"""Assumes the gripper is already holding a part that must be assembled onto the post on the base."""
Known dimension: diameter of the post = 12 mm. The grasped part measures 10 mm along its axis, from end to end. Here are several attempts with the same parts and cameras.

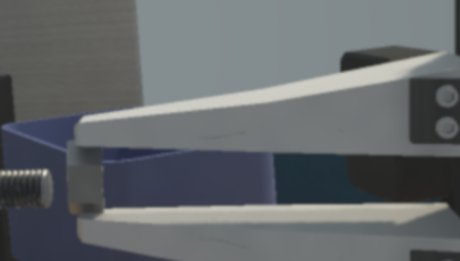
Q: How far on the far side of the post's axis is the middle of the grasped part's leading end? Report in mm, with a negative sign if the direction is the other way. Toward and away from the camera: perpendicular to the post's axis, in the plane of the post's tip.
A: -2.3
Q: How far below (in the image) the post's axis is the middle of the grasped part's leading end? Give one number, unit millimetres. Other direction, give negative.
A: -3.2
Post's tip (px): [48, 188]
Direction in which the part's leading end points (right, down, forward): [-1.00, 0.03, 0.08]

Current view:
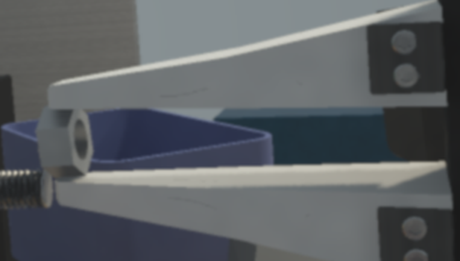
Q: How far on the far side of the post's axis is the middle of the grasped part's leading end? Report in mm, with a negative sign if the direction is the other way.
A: -2.9
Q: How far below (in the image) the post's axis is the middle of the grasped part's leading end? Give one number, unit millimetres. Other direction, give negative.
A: -13.9
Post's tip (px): [48, 188]
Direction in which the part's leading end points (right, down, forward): [-0.92, 0.12, 0.36]

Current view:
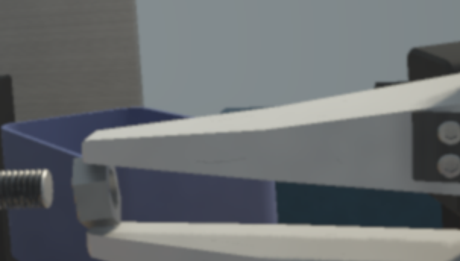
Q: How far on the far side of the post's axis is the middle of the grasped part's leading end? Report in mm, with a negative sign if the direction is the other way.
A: 1.1
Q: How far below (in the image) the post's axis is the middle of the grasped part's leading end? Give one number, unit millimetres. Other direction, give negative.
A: 1.7
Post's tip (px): [48, 188]
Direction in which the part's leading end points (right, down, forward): [-0.96, 0.17, 0.23]

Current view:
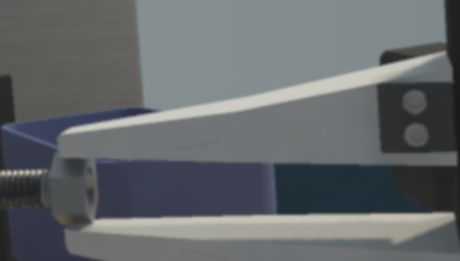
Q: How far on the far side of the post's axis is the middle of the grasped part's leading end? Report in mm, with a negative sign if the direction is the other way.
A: 0.0
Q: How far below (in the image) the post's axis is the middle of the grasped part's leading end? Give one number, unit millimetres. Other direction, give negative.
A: 0.0
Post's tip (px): [48, 188]
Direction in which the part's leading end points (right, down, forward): [-0.96, 0.06, 0.26]

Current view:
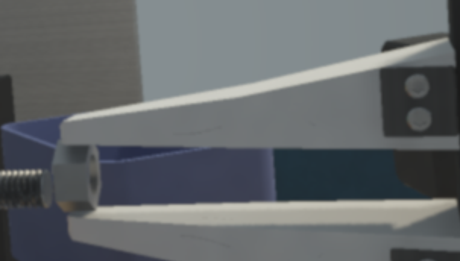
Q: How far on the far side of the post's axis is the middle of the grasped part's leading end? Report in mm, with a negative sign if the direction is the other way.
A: 0.4
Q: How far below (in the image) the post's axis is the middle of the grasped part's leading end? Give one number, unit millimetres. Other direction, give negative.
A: -3.8
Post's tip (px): [48, 188]
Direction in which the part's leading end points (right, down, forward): [-0.96, 0.06, 0.26]

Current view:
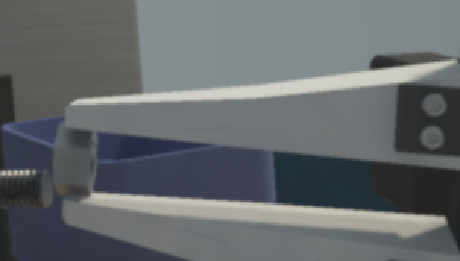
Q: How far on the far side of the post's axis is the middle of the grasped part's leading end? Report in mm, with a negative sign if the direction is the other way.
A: -1.6
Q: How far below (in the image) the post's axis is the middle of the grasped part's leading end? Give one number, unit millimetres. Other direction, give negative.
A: -9.0
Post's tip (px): [48, 188]
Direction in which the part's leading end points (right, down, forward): [-0.98, -0.04, 0.19]

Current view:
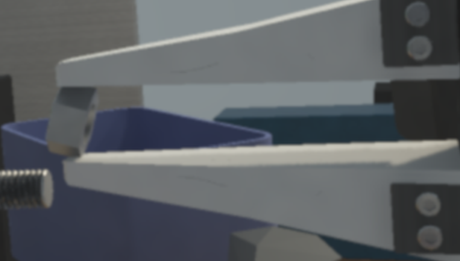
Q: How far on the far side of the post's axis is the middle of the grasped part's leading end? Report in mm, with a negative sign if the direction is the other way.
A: -5.5
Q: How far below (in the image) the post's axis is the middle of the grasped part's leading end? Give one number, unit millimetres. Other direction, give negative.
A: -21.7
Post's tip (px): [48, 188]
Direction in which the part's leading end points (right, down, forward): [-0.95, -0.22, 0.22]
